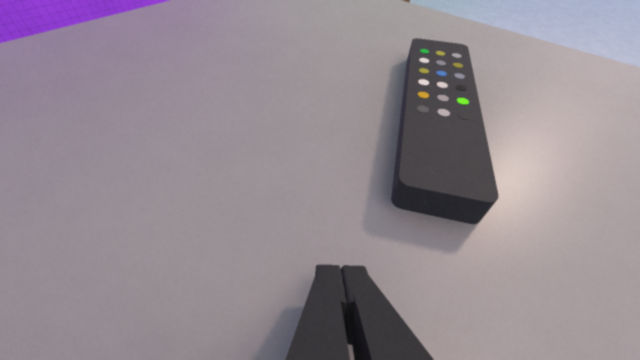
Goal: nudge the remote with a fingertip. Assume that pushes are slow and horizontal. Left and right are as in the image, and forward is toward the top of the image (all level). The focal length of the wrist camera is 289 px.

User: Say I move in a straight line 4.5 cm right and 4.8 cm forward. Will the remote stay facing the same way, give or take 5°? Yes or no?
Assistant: Yes

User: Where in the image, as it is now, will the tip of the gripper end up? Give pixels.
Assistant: (425, 189)

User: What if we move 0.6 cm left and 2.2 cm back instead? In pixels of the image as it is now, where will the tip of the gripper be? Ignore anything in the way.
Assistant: (326, 348)

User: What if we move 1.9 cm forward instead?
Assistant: (338, 238)
